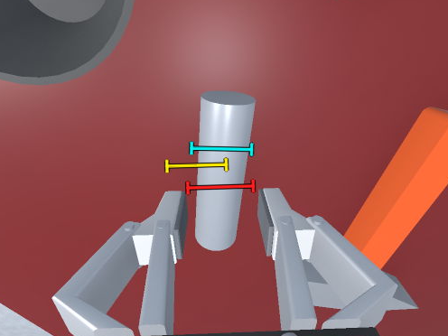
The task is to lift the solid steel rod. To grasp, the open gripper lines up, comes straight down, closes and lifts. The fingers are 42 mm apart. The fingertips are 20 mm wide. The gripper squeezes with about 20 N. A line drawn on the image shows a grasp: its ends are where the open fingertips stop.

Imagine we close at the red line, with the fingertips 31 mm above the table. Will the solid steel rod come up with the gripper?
No.
